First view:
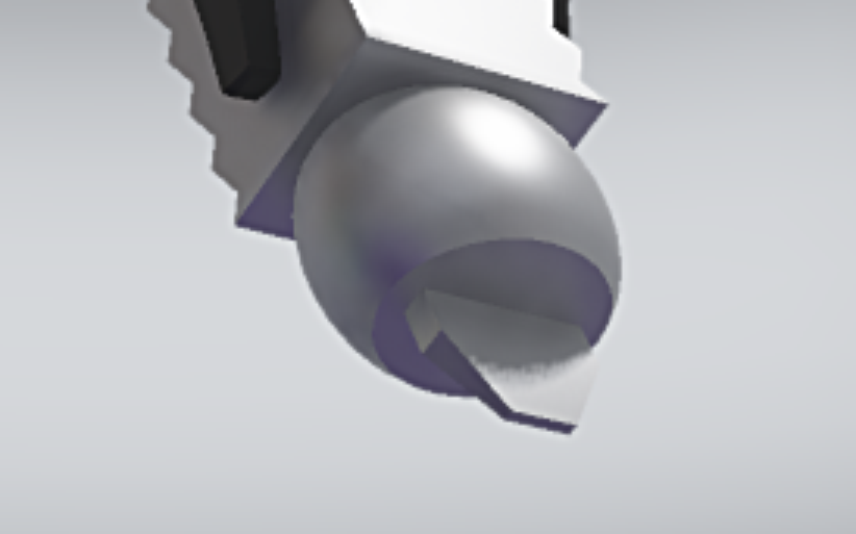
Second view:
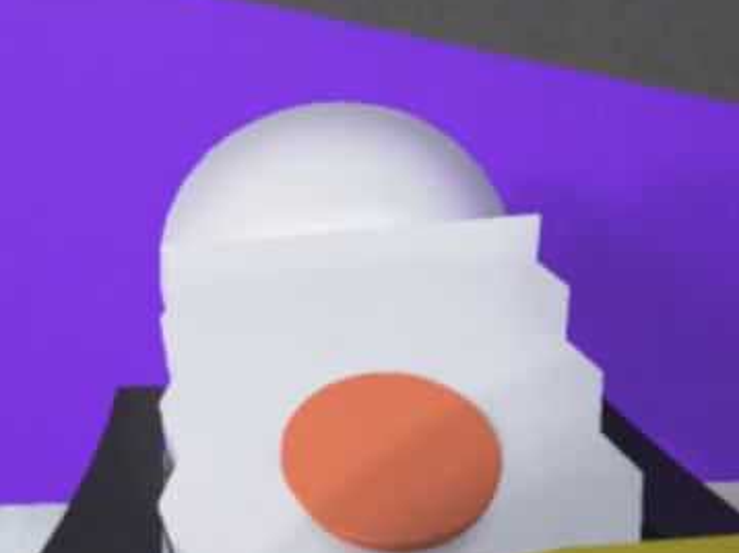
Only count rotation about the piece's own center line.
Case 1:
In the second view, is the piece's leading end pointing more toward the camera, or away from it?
Away
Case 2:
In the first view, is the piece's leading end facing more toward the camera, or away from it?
Toward
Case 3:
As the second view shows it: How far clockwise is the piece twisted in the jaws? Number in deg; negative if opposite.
-6
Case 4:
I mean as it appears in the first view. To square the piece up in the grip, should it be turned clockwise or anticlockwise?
Anticlockwise
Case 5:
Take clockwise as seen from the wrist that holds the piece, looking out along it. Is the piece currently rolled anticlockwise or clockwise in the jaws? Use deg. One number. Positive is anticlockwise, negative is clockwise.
6
